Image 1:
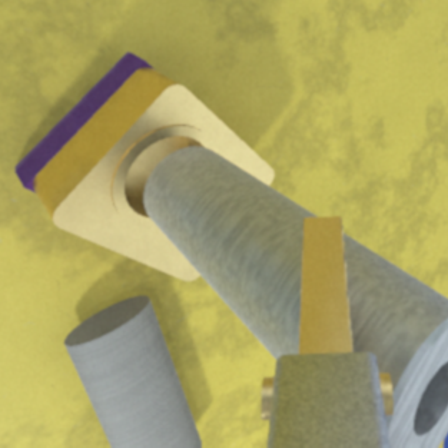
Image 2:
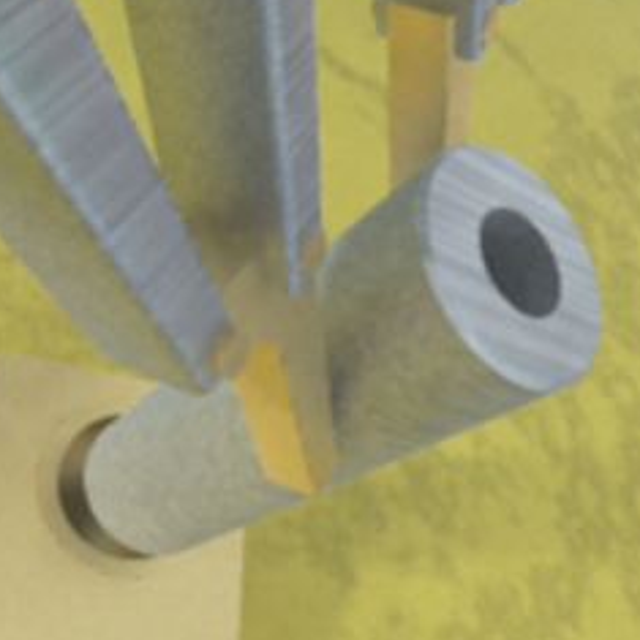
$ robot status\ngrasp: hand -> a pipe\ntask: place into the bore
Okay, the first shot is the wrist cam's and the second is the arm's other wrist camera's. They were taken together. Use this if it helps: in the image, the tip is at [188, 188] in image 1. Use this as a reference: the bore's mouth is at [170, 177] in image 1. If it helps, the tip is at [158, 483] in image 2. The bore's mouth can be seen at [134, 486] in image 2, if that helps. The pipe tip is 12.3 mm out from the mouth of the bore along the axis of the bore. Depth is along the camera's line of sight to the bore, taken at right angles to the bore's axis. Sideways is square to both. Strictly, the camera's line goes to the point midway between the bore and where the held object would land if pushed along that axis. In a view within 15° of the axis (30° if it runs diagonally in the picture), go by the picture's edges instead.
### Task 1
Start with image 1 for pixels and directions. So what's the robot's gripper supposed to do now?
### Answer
Tilt the pipe's back end 7° to the far side, pivoting on its tip. Move the pipe 1.5 mm toward the bottom of the picture. Then guide it straight in.
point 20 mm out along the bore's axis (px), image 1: [194, 199]
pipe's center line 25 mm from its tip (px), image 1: [218, 213]
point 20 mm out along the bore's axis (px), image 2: [165, 475]
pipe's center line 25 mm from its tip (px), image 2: [206, 454]
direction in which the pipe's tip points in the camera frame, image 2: [-0.62, 0.24, 0.74]
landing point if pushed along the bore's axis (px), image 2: [139, 489]
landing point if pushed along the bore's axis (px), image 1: [173, 175]
